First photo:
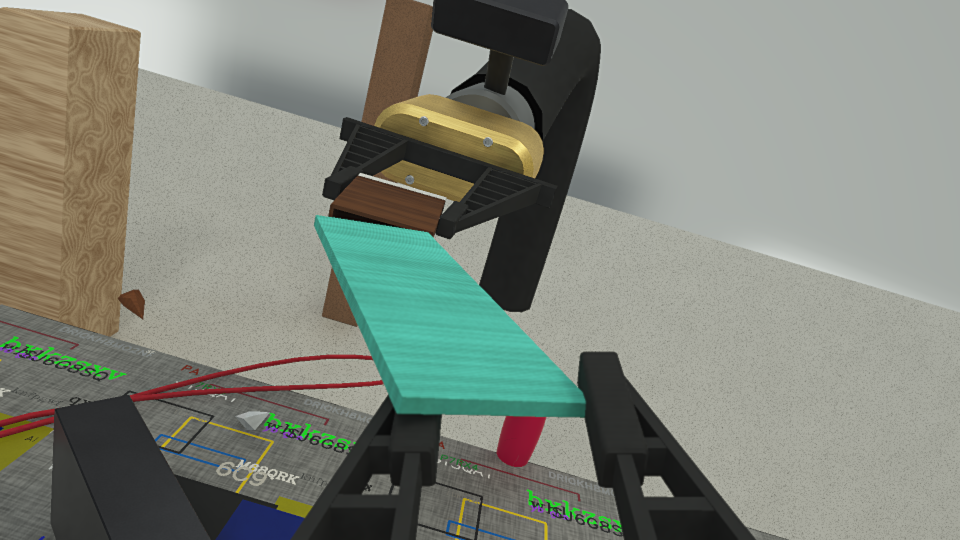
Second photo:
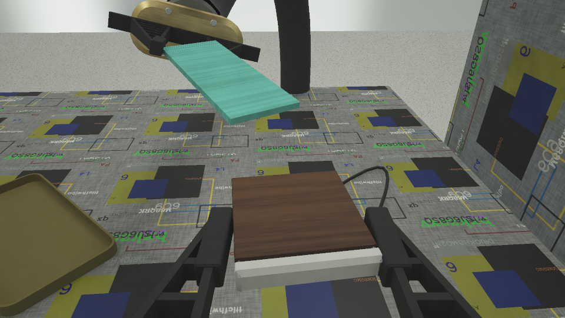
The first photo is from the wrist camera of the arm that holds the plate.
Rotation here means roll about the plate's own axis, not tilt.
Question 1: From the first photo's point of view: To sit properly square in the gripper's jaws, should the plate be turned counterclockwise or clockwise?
Counterclockwise
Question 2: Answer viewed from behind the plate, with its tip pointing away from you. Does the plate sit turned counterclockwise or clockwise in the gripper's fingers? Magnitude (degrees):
Clockwise, 16°
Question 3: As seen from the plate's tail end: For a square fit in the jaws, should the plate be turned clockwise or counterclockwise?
Counterclockwise
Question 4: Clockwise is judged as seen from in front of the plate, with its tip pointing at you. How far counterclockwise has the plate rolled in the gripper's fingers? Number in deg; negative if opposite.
16
